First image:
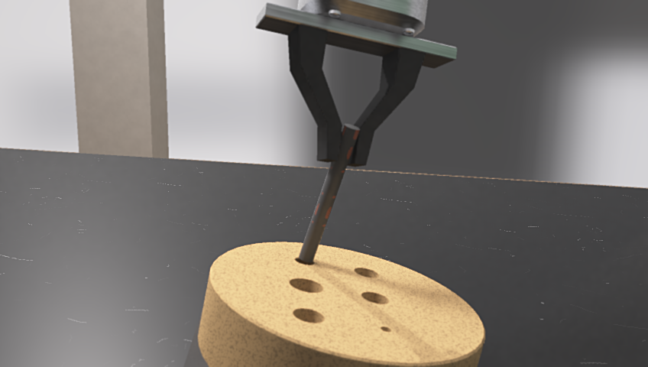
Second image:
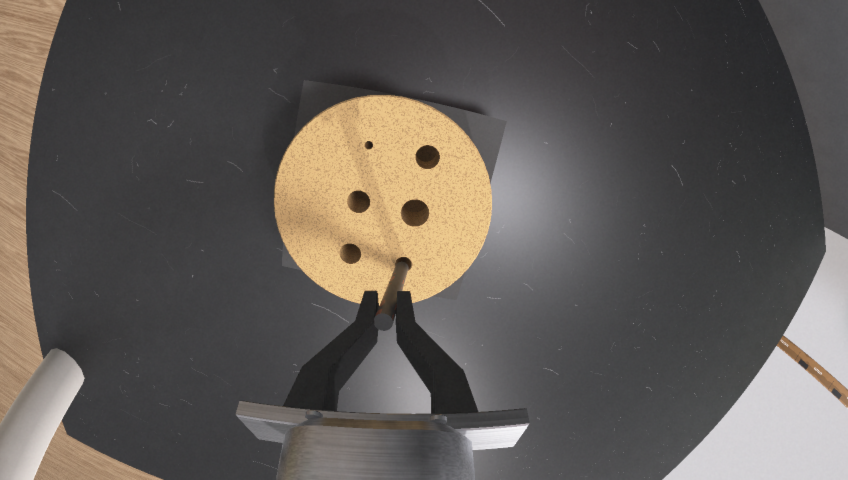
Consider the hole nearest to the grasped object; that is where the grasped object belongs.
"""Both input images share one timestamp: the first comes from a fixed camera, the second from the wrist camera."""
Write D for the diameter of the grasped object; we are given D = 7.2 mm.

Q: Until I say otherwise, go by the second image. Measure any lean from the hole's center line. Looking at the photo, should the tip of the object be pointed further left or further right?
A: It should be pointed further left.
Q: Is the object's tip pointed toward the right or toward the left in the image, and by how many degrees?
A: Toward the right, 5°
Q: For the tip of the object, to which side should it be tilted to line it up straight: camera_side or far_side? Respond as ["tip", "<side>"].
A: ["tip", "camera_side"]
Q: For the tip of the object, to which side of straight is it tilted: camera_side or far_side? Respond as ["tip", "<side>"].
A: ["tip", "far_side"]
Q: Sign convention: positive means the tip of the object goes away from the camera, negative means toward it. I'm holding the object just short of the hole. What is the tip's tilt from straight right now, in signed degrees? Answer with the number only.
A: 8
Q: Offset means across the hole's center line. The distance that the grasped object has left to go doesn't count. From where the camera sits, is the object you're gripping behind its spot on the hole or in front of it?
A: Behind
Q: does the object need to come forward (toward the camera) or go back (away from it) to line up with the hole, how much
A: forward, 2 mm
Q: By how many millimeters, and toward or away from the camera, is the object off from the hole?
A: 2 mm away from the camera.
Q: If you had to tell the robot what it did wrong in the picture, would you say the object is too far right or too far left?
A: I'd say it's too far left.
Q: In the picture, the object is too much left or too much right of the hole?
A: Too much left
